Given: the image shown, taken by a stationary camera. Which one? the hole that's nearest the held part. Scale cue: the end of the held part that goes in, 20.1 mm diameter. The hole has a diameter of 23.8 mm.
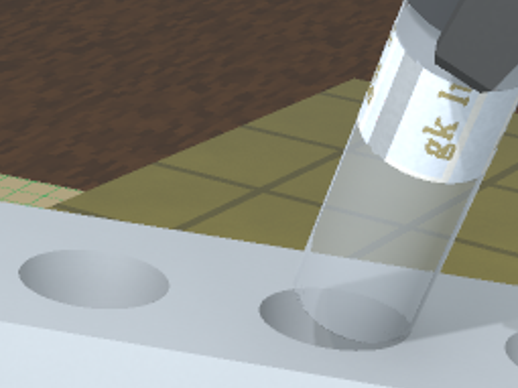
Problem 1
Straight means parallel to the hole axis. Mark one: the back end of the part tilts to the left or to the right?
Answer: right

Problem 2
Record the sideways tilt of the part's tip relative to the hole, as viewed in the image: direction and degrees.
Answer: Left, 11°

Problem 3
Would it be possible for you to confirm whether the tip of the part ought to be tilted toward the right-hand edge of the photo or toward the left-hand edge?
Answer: It ought to be tilted toward the right-hand edge.

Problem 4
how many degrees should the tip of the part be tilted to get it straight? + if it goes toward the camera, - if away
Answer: +18°

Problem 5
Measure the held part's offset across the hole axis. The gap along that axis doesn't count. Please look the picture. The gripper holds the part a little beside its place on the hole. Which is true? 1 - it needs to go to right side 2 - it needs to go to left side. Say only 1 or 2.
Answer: 2

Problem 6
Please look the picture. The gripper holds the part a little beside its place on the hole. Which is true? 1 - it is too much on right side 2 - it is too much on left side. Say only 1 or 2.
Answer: 1

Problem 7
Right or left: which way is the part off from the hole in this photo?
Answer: It's off to the right.
